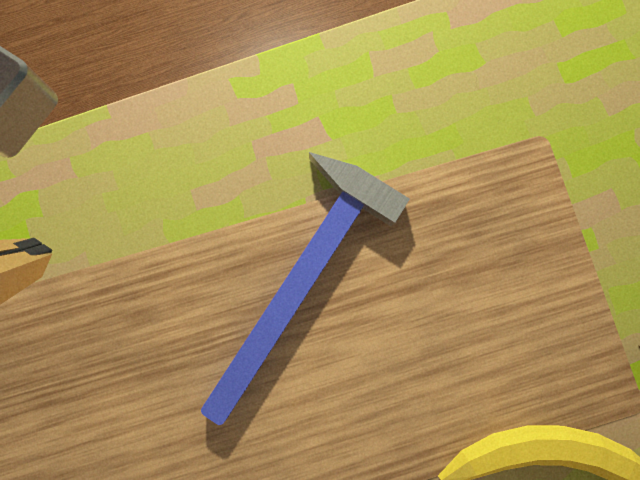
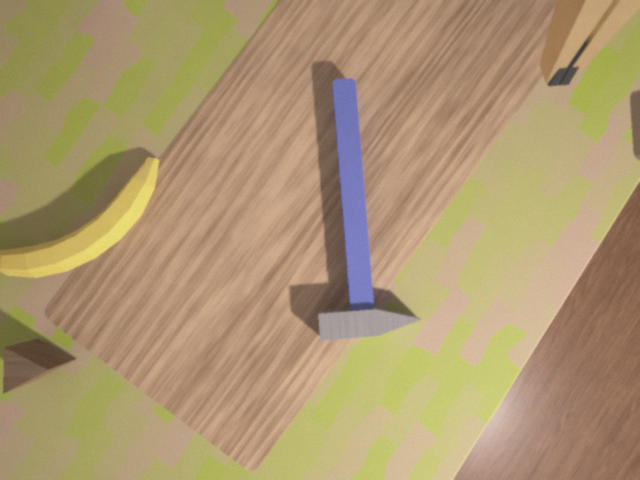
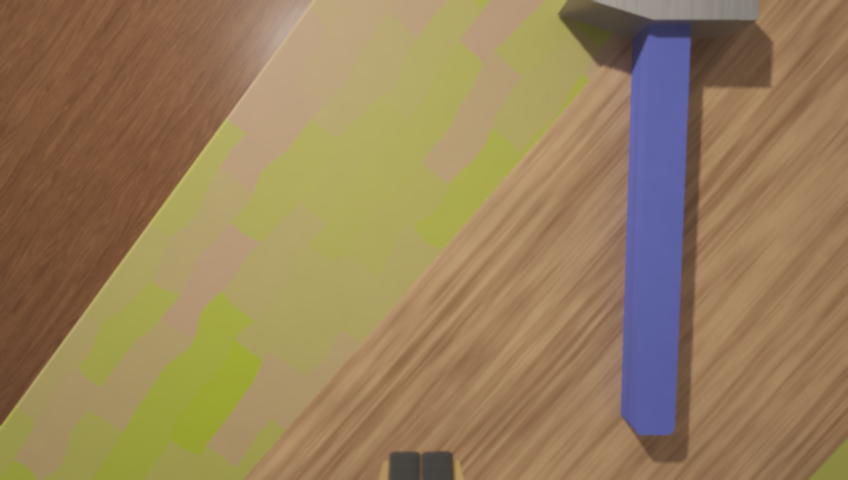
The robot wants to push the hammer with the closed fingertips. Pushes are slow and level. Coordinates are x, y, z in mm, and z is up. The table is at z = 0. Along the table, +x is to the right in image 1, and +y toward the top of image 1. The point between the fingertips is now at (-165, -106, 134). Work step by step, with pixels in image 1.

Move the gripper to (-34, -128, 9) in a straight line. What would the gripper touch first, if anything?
Path of the gripper's tip: (37, 257) to (307, 303)
Height above the table: 134 mm to 9 mm
After 169 mm, a finger hits the hammer at (288, 310).
Answer: The hammer
